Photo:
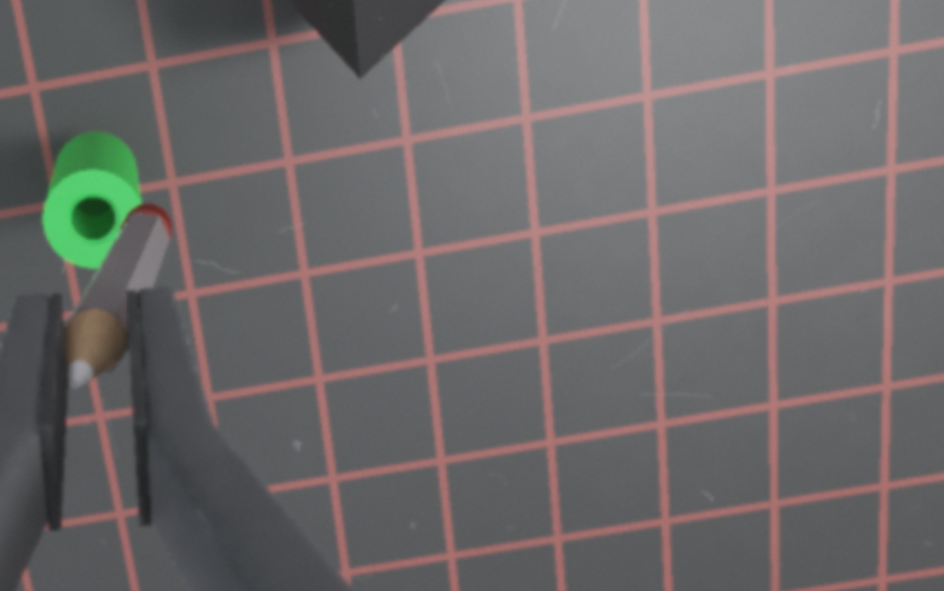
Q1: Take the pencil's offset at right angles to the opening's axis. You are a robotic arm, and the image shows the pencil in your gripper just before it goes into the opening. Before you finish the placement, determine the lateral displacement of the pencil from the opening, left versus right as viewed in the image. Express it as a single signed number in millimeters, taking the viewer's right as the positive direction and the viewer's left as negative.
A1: +10.3 mm

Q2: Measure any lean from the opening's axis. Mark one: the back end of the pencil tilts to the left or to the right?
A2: left

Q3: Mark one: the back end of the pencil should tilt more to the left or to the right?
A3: right

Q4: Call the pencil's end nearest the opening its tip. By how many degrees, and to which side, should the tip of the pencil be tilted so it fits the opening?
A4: 7° to the left

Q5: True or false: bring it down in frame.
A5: True

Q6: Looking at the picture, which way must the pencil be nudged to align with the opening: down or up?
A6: Down

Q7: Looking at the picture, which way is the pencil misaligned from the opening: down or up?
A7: Up

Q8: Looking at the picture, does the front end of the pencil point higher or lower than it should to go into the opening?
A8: lower
